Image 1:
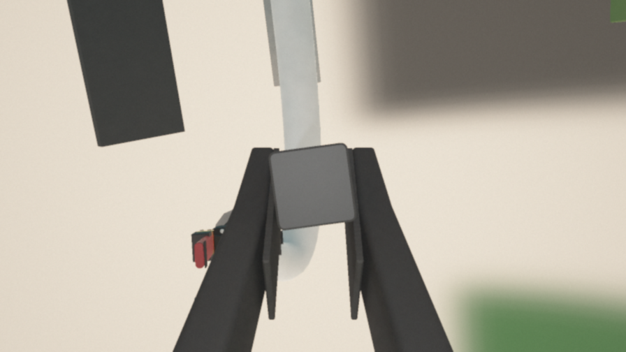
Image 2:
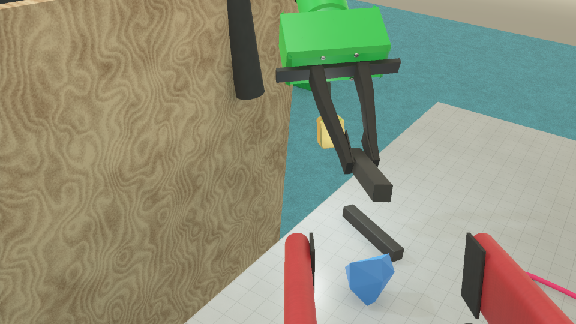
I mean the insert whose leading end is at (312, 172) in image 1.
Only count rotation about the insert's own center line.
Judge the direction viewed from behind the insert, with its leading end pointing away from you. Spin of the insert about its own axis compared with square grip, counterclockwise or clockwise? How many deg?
Counterclockwise, 8°
